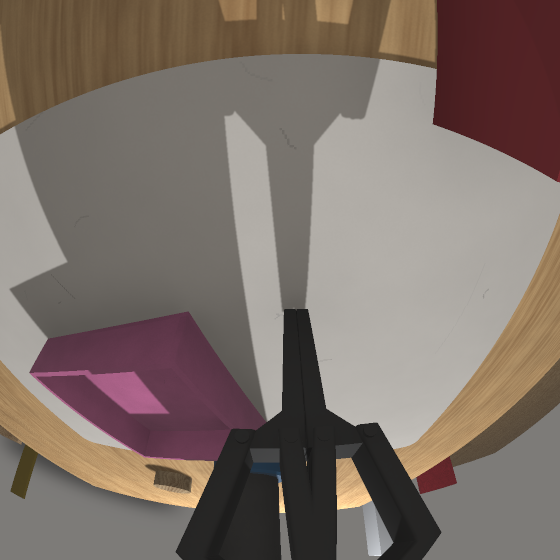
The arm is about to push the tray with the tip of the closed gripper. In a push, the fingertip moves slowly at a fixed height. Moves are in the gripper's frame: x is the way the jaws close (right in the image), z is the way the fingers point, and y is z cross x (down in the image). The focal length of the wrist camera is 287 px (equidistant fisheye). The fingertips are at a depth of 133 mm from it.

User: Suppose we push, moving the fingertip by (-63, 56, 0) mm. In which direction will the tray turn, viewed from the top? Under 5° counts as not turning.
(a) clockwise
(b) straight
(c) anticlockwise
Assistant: b

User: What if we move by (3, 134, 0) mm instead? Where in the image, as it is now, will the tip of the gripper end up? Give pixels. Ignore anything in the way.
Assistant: (290, 430)
